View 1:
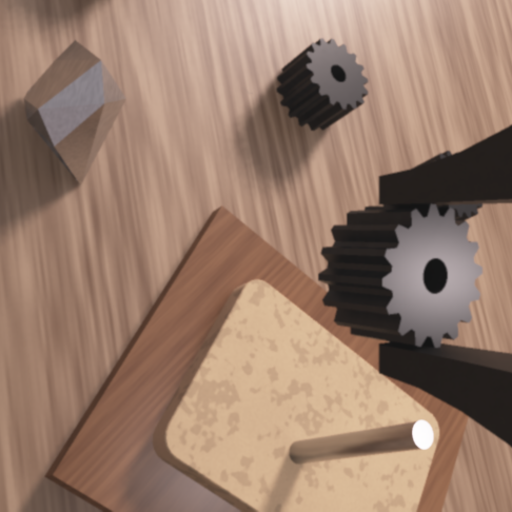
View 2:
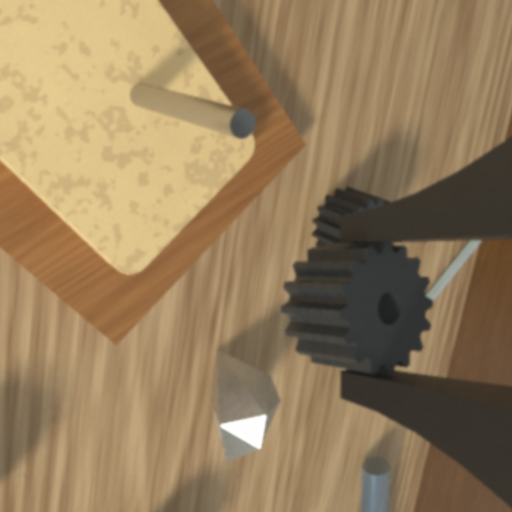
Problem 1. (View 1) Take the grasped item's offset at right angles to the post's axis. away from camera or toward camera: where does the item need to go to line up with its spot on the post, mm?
away from camera, 17 mm

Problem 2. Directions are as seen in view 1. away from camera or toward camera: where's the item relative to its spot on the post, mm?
toward camera, 17 mm

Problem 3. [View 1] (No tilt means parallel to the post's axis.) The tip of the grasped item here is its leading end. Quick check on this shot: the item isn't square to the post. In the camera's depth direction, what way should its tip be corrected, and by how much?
Toward the camera, 2°

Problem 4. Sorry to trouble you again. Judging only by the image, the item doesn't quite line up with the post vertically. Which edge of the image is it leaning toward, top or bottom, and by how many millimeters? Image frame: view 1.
Top, 35 mm

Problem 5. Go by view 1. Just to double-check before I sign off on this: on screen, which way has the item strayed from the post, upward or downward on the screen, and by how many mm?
Upward, 35 mm

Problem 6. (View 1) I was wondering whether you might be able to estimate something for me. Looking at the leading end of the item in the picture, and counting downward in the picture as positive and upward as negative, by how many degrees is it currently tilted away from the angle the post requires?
-17°
